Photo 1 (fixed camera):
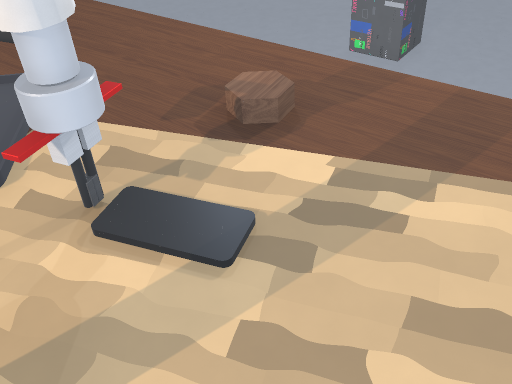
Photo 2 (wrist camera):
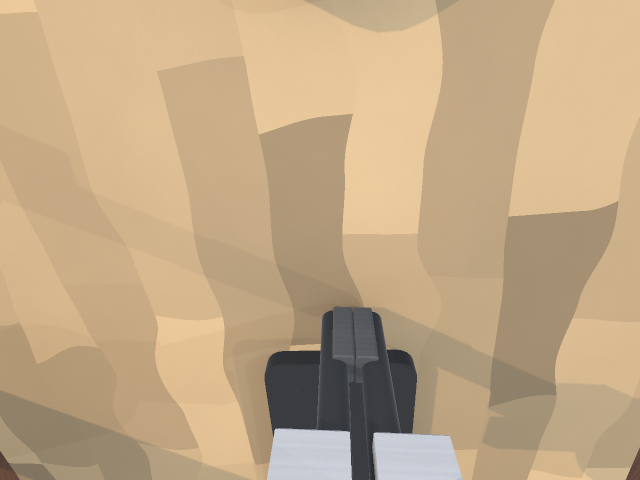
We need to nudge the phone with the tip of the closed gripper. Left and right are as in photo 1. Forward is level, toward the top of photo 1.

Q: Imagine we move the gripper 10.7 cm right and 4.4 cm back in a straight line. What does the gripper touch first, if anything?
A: The phone
